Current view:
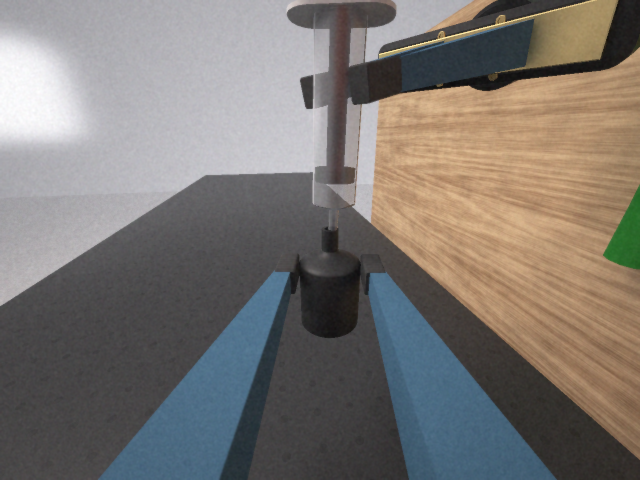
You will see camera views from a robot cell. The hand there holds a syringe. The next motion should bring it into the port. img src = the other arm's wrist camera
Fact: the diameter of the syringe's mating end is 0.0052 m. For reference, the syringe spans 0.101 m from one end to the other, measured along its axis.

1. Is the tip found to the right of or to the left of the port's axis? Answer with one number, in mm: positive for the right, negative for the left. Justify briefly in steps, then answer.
Tip at (332, 229), port at (330, 228)
Gap along the axis ≈ 0.3 mm
Pushed straight in, it lands at (332, 229)
Its miss has a component of 2.8 px to the right
Scale that way ≈ 1.99 px/mm
Offset = 2.8 / 1.99 = 1.4 mm
So: 1.4

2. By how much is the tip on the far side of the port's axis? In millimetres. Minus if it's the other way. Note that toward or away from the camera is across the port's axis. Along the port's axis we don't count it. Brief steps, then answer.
Tip at (332, 229), port at (330, 228)
Gap along the axis ≈ 0.3 mm
Pushed straight in, it lands at (332, 229)
Its miss has a component of 1.1 px nearer to the camera
Scale that way ≈ 0.67 px/mm
Offset = 1.1 / 0.67 = 1.6 mm
So: -1.6

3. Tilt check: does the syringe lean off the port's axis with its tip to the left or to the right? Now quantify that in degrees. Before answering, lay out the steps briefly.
Tip at (332, 229)
50 mm back along its center line: (336, 118)
If it were straight, that would be at (334, 118)
The difference has a component of 3.0 px to the right
At about 2.34 px/mm, that's 3.0 / 2.34 = 1.3 mm
Its rear end leans asin(1.3 / 50) = 1° that way, so its tip points to the left
So: 1° left

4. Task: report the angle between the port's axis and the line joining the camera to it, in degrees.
70

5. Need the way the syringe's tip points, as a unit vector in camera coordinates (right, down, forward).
[-0.02, 0.93, 0.37]
